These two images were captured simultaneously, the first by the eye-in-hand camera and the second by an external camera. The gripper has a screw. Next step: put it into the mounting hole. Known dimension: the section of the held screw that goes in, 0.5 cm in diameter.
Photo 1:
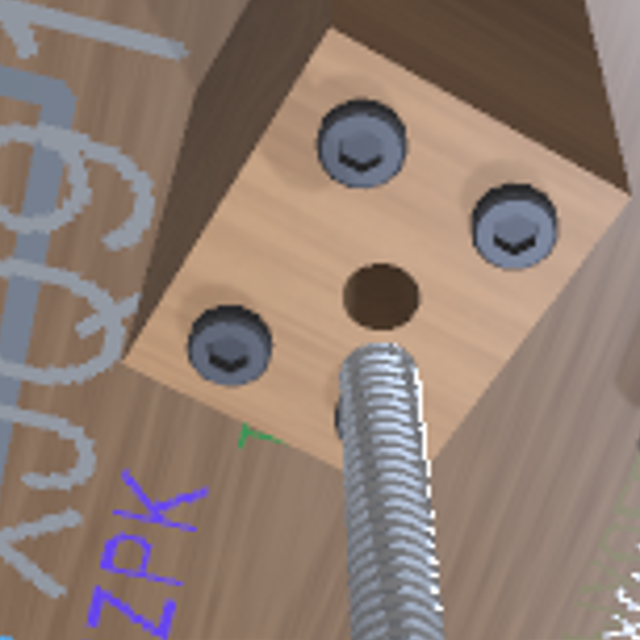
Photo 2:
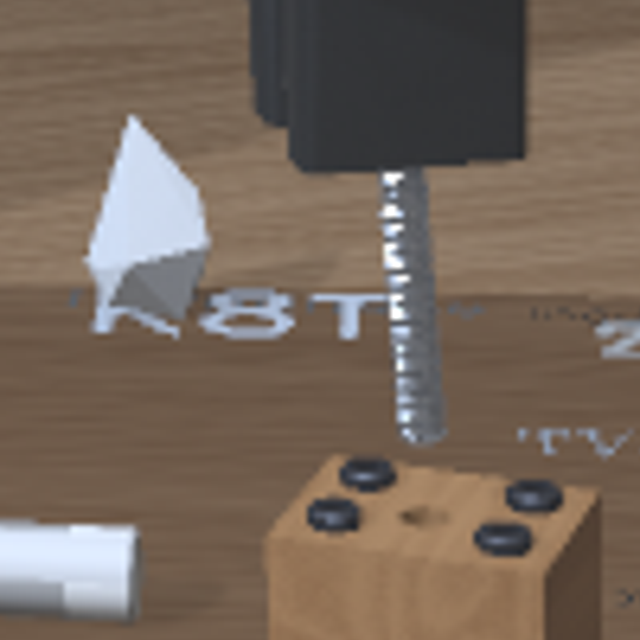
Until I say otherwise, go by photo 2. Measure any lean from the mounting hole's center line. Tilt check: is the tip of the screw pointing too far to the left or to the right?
right
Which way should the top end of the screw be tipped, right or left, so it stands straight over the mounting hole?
It should be tipped right.
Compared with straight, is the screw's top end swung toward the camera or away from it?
The top end is swung toward the camera.
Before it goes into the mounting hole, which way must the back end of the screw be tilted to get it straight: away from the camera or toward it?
The back end must be tilted 4° away from the camera.
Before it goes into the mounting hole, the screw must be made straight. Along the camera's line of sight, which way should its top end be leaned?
Away from the camera
